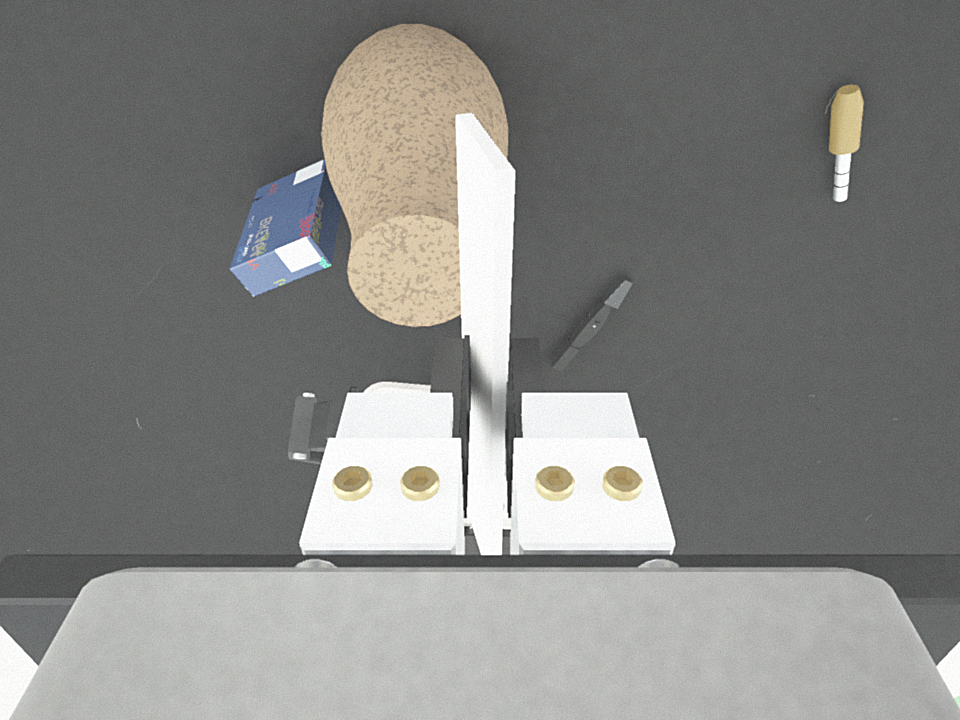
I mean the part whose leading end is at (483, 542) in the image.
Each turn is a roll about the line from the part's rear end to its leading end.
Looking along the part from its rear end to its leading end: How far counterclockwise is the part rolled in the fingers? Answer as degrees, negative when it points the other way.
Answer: 16

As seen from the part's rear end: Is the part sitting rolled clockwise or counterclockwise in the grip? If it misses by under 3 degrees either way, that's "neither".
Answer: Counterclockwise

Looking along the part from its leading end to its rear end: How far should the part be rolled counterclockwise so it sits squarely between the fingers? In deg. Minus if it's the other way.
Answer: 16
